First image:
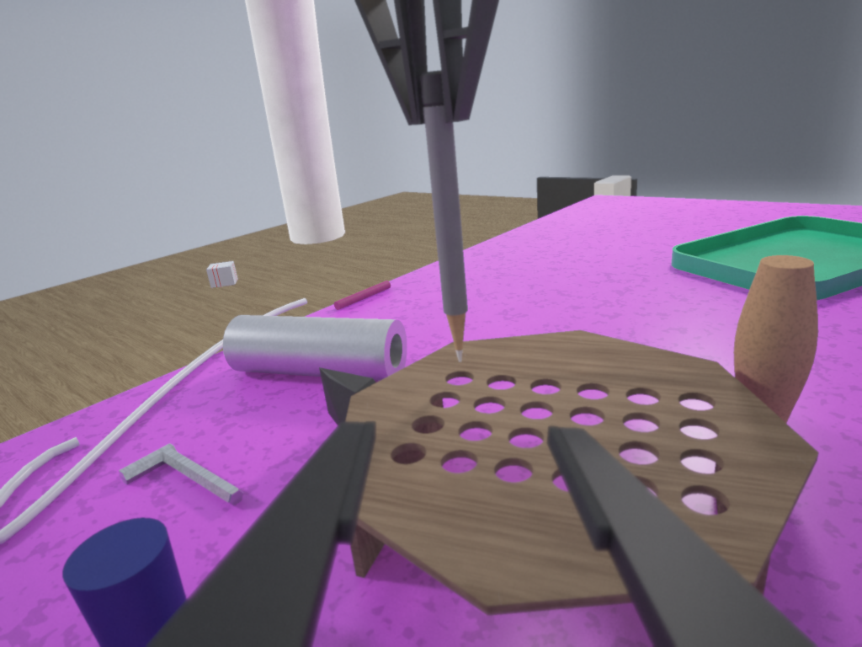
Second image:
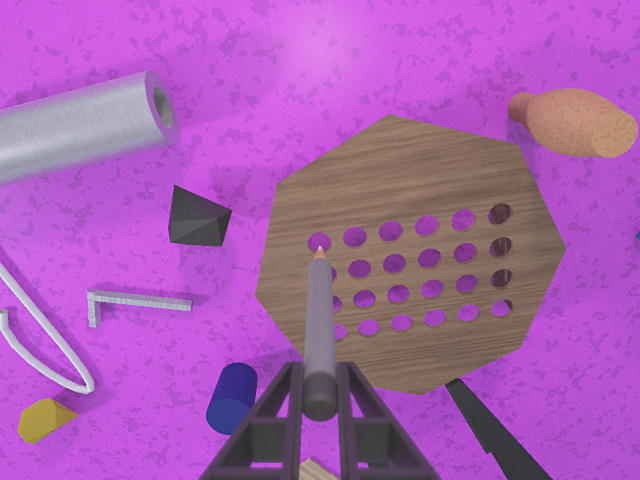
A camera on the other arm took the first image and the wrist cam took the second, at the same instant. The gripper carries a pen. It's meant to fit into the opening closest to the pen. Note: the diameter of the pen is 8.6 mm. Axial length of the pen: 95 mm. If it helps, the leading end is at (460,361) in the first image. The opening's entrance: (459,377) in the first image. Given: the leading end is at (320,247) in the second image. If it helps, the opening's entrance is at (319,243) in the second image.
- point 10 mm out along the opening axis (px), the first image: (457,352)
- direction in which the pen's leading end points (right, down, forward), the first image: [0.10, 0.92, 0.38]
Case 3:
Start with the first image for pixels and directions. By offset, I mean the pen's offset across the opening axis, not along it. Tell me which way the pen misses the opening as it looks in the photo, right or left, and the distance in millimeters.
Right, 0.8 millimeters
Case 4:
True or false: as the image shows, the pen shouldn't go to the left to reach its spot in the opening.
False
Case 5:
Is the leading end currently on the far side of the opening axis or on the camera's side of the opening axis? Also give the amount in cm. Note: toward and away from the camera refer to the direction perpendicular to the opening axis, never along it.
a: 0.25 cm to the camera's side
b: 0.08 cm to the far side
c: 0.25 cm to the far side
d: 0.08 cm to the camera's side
b
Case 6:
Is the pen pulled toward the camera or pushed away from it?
pushed
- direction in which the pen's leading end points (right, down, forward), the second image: [0.00, -0.39, 0.92]
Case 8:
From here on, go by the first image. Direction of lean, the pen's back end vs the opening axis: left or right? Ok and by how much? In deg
0°
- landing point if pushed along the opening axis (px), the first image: (461,376)
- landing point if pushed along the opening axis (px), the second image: (320,241)
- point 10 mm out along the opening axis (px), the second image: (319,253)
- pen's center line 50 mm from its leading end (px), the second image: (320,309)
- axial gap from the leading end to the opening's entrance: 0.61 cm
